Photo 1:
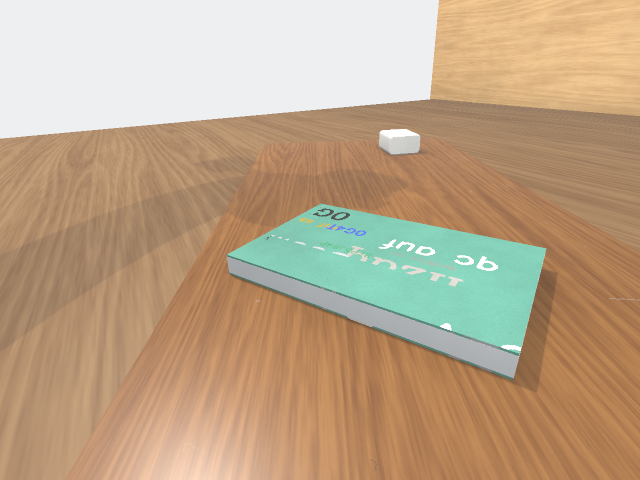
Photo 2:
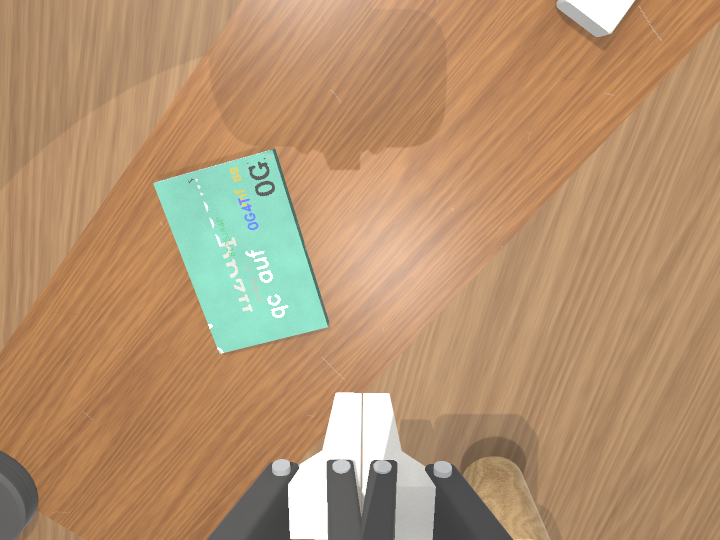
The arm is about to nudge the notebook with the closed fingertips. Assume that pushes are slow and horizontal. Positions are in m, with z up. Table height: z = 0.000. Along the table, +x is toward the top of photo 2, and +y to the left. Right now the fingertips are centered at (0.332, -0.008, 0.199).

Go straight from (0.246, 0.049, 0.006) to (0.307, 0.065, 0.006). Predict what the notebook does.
It slides along with almost no turn.
